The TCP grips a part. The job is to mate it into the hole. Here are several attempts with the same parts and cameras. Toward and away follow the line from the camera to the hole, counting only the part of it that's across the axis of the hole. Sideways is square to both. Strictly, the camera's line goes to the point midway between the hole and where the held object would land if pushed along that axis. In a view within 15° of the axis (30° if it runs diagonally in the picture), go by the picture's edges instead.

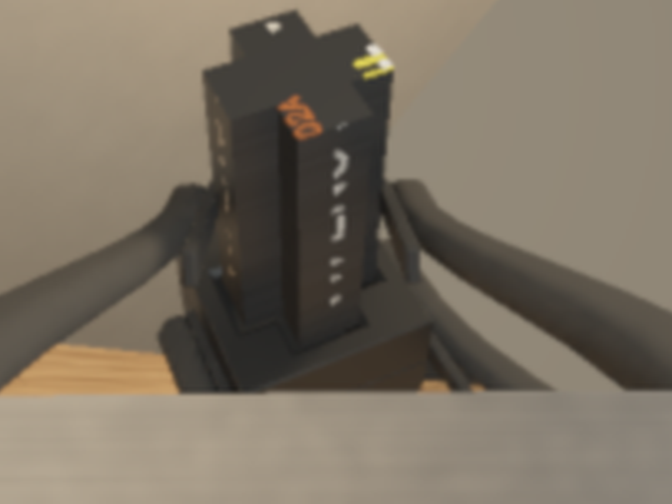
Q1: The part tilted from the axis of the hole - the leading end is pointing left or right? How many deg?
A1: 0°
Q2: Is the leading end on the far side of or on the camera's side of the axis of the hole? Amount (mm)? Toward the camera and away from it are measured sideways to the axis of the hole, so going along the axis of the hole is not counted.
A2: camera's side, 1 mm
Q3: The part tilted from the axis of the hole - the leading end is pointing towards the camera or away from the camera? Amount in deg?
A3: 0°
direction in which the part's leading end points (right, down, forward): [0.05, 0.73, 0.68]

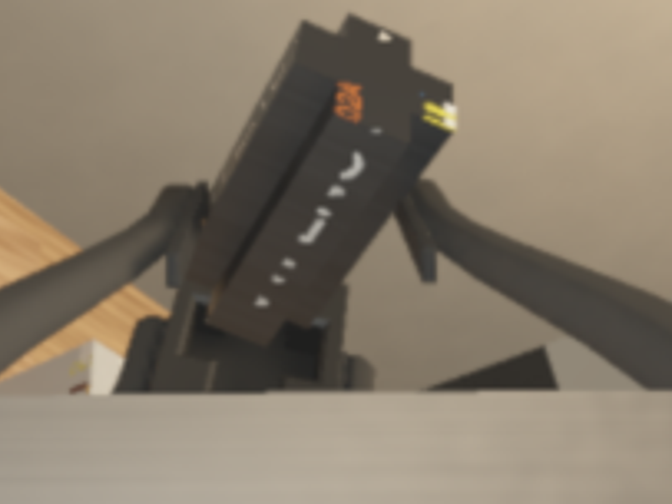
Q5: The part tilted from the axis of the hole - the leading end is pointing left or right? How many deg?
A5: left, 17°
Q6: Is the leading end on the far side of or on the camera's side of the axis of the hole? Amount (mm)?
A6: camera's side, 5 mm
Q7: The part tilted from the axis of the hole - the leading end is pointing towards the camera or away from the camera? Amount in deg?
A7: towards, 3°
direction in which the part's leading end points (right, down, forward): [-0.36, 0.71, 0.60]

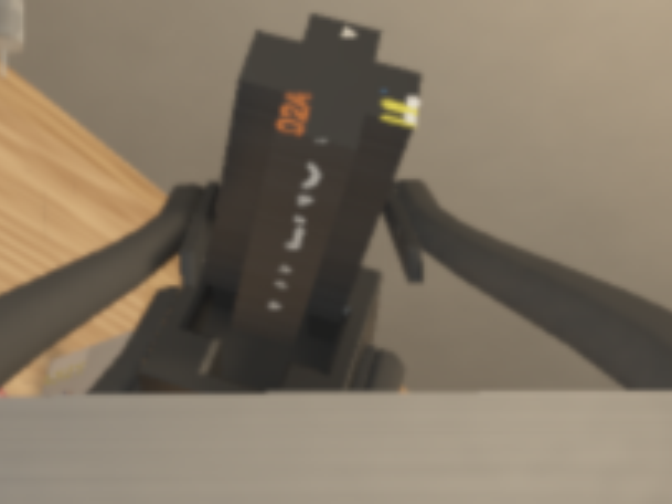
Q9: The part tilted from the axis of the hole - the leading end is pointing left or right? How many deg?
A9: left, 8°
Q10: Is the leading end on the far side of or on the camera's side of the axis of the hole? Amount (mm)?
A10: far side, 3 mm
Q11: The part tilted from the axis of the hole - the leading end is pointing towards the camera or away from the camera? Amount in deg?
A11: away, 3°
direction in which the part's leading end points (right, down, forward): [-0.12, 0.71, 0.70]

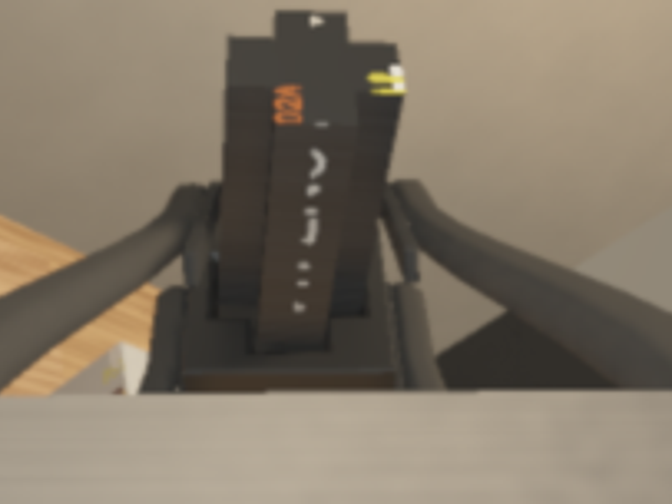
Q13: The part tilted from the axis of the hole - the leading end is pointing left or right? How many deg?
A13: left, 5°
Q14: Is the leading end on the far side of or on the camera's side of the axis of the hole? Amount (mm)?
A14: camera's side, 1 mm
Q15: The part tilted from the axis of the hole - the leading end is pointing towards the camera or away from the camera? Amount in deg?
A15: 0°
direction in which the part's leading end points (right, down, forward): [-0.03, 0.76, 0.65]

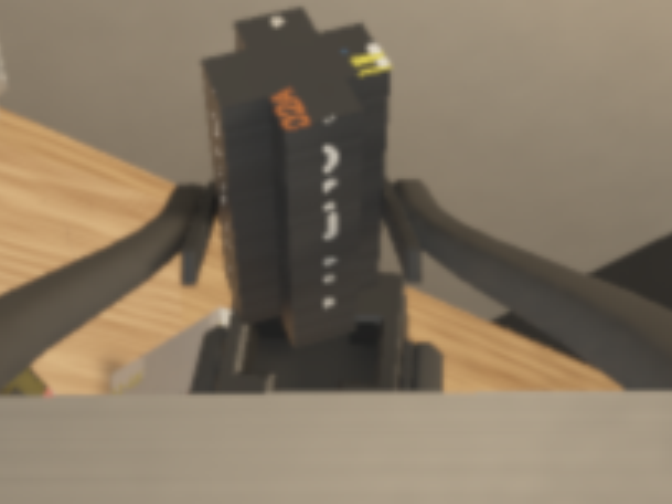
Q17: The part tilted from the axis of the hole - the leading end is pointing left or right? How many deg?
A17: left, 7°
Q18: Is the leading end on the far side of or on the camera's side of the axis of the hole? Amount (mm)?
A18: camera's side, 2 mm
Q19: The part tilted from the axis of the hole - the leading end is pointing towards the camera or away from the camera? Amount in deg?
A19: towards, 5°
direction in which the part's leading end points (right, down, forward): [0.06, 0.76, 0.65]

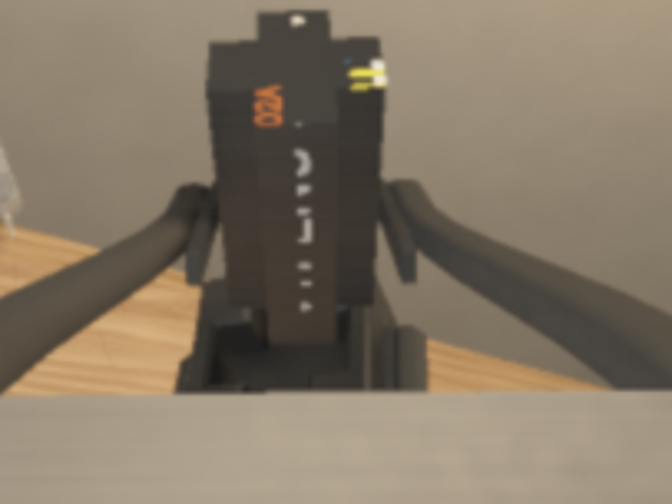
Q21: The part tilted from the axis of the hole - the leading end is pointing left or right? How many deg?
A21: left, 15°
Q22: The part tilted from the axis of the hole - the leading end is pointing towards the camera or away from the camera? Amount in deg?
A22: away, 8°
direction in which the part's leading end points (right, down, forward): [0.06, 0.76, 0.65]

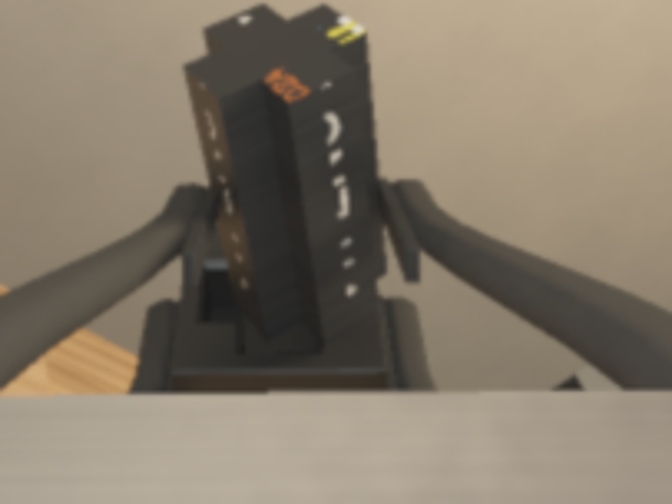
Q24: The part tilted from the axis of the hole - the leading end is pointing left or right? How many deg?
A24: right, 5°
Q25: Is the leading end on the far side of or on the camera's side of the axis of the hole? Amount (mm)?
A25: camera's side, 1 mm
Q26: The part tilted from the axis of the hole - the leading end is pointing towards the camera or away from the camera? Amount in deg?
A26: away, 1°
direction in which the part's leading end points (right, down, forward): [0.15, 0.82, 0.56]

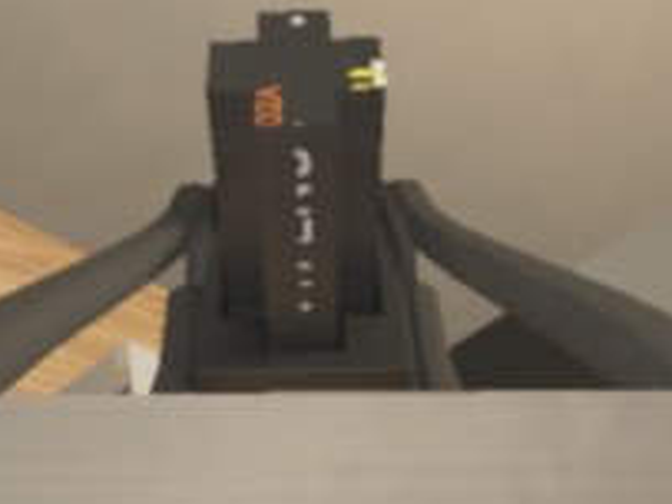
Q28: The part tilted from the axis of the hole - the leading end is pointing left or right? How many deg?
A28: 0°
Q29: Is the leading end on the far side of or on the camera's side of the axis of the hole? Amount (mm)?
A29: 0 mm
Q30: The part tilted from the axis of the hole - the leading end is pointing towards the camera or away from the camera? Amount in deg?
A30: 0°
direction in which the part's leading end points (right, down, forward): [0.06, 0.76, 0.65]
